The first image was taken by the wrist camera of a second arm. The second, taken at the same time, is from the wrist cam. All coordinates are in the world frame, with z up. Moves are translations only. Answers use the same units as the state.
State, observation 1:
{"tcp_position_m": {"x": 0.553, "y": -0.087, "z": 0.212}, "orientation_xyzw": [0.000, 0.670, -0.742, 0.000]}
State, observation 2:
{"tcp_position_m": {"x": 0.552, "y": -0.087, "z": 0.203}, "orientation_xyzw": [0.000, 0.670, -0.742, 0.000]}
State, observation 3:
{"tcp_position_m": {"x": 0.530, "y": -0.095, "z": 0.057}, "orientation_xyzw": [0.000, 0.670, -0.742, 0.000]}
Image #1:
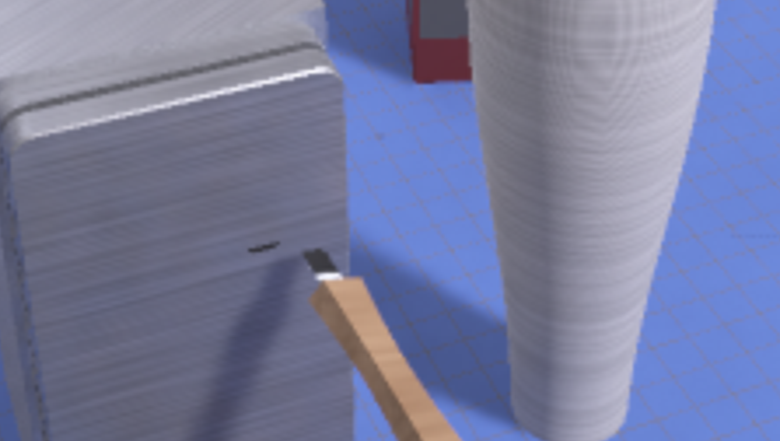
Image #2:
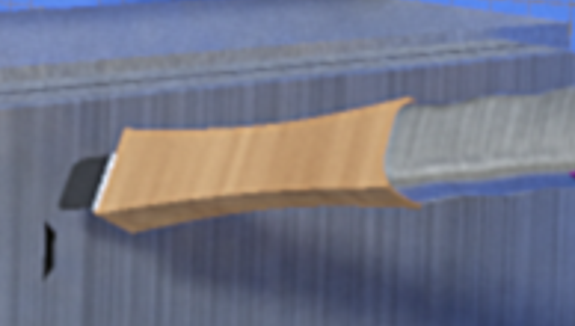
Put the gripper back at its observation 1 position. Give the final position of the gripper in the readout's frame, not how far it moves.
{"x": 0.553, "y": -0.087, "z": 0.212}
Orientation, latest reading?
[0.000, 0.670, -0.742, 0.000]
